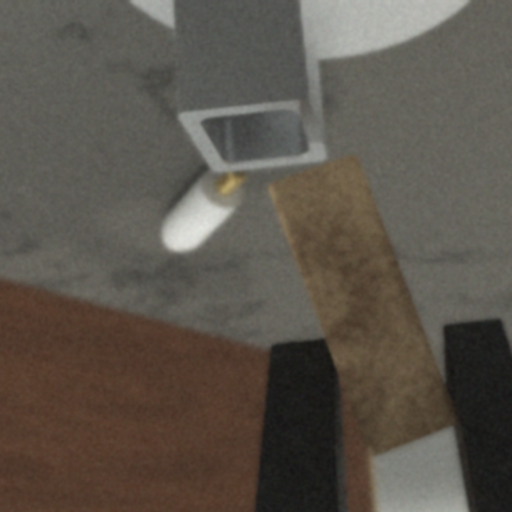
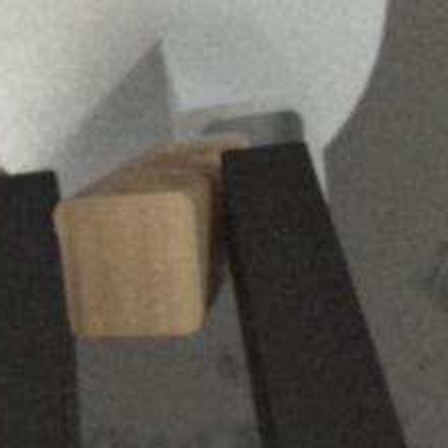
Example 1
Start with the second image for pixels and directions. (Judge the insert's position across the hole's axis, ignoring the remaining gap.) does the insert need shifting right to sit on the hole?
yes

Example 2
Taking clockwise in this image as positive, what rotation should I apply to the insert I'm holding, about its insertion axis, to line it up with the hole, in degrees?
-2°

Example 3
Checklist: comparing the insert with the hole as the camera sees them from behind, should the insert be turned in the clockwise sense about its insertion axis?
No

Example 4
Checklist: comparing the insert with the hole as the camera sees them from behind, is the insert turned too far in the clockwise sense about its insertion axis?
Yes

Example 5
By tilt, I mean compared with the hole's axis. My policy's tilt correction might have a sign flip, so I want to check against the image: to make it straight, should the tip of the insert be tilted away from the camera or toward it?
The tip should be tilted toward the camera.

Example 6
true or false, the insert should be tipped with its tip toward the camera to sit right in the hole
true

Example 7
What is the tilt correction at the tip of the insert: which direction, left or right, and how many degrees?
Left, 11°

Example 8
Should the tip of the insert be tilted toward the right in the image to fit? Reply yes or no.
no
